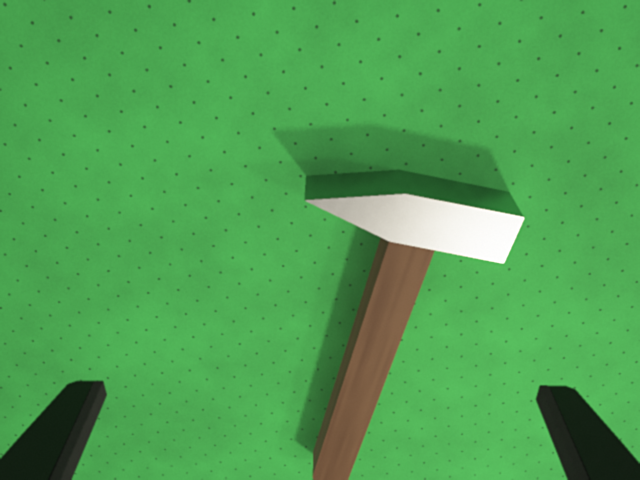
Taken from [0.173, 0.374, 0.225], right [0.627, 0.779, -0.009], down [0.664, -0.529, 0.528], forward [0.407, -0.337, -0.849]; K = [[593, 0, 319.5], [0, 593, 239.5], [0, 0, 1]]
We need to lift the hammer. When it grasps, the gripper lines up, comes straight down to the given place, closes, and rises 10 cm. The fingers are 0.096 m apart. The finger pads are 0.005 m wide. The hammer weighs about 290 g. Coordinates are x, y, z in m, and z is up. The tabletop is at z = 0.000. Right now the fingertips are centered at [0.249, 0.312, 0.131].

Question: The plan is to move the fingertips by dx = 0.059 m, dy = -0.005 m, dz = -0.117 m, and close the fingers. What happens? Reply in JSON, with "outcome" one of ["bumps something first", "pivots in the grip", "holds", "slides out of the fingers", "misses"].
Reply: {"outcome": "holds"}

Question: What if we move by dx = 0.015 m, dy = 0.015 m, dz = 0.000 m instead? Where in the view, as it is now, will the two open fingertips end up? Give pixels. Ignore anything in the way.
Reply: [199, 393] and [627, 398]

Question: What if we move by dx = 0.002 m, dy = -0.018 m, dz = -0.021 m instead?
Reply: [93, 363] and [456, 366]
